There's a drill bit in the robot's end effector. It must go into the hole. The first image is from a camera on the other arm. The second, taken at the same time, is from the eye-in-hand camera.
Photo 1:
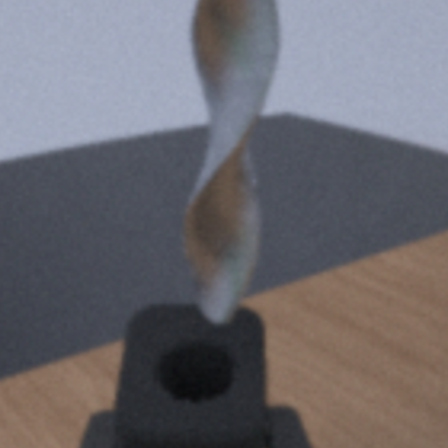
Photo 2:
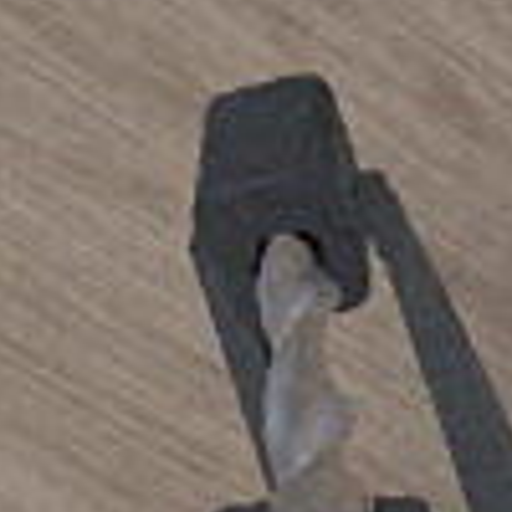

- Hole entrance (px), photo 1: [196, 369]
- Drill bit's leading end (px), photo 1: [214, 302]
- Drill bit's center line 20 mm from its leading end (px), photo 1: [225, 181]
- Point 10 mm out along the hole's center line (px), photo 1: [194, 322]
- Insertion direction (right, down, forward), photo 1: [0.13, 0.70, 0.70]
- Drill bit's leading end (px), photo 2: [296, 261]
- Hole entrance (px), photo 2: [291, 263]
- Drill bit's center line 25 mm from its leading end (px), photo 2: [305, 356]
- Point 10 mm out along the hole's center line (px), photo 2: [290, 305]
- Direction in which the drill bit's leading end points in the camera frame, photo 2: [0.06, -0.59, 0.81]
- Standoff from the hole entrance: 8.2 mm
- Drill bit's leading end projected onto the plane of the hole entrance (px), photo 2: [296, 227]
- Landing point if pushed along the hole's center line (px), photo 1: [215, 341]

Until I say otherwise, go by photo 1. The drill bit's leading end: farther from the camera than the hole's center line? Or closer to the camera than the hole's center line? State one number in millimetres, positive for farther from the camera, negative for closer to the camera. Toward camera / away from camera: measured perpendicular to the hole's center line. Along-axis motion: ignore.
6.2

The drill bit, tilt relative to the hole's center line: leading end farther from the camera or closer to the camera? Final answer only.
Closer

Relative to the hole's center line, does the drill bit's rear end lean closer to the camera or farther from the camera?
Farther

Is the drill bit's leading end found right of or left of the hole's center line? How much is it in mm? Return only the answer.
3.2 mm right

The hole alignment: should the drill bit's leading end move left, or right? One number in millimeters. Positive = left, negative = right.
3.2

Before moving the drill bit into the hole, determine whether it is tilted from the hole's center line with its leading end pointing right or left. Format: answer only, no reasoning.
Left

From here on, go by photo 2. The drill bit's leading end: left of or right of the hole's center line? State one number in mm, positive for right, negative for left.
0.8
